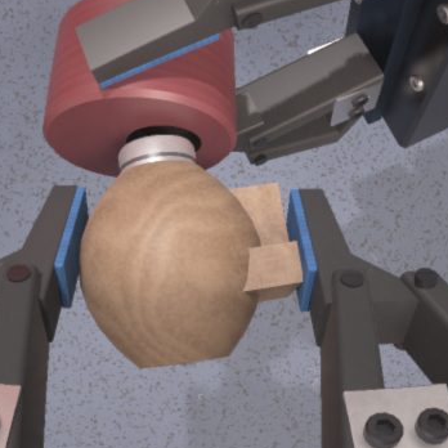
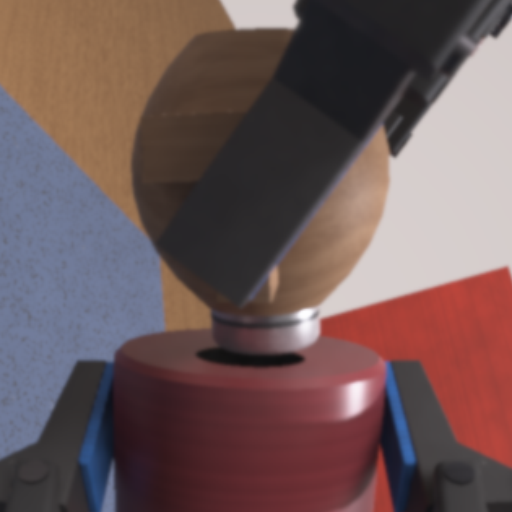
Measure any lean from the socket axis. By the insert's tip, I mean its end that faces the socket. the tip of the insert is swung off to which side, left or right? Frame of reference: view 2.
right
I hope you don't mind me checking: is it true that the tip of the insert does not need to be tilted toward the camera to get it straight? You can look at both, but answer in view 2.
No
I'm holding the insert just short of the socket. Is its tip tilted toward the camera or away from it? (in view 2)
Away from the camera.
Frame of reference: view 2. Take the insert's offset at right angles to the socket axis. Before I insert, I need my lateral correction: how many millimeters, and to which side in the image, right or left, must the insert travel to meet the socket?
2.5 mm, left
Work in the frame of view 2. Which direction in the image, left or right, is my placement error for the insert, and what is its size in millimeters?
Right, 2.5 mm
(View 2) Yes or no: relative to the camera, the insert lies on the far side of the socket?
Yes
